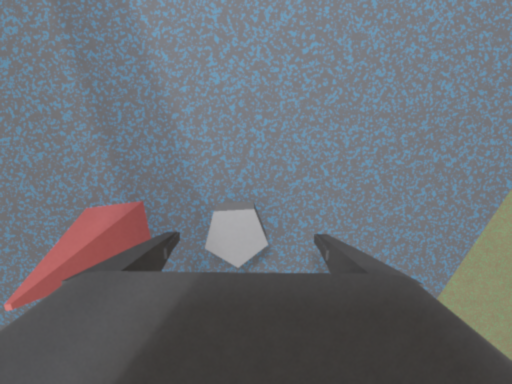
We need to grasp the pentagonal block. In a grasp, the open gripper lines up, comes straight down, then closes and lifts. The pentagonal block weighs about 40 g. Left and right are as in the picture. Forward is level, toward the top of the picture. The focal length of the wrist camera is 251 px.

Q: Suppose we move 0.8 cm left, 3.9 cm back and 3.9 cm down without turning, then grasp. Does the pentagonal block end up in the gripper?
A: No.

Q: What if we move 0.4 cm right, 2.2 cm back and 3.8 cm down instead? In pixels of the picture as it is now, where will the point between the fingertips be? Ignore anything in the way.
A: (252, 246)

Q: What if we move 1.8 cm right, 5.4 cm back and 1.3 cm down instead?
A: (272, 298)
